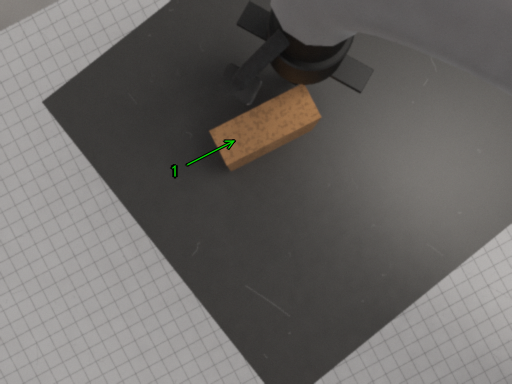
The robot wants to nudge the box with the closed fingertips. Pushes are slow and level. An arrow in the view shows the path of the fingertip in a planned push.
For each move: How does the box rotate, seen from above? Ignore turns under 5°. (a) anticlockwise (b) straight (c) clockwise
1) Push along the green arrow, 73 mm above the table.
b
